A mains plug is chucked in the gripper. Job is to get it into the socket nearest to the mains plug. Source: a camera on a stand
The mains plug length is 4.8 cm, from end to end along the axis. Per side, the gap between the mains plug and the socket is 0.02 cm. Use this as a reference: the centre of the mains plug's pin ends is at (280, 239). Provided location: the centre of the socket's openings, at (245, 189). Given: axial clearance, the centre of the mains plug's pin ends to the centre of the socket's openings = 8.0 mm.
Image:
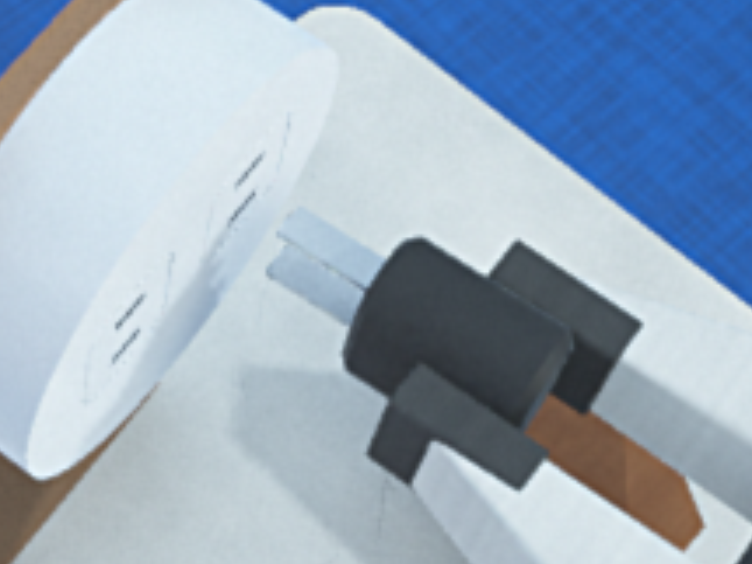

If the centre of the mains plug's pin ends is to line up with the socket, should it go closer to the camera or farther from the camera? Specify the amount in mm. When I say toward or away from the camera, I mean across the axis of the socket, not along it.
Unclear from this view: somewhere between 10.0 mm closer and 2.0 mm farther. I'd look again from closer, or from another side.

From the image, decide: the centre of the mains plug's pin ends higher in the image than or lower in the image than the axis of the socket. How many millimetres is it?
3.4 mm lower

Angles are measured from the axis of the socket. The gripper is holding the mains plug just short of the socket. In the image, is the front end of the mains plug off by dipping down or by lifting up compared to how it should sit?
down

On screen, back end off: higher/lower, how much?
Higher, 2.1°

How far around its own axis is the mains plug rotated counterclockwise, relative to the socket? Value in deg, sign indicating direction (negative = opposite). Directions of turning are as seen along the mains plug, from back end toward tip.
-4.2

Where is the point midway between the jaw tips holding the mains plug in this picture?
(440, 346)

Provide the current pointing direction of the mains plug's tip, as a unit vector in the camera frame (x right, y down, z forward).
[-0.81, -0.52, 0.26]

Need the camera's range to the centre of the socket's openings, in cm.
38.9 cm

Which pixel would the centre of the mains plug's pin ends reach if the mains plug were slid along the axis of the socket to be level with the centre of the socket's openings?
(240, 211)

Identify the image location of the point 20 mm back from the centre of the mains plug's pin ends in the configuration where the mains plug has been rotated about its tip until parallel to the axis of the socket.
(383, 309)

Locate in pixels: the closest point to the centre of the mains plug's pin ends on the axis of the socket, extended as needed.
(286, 217)
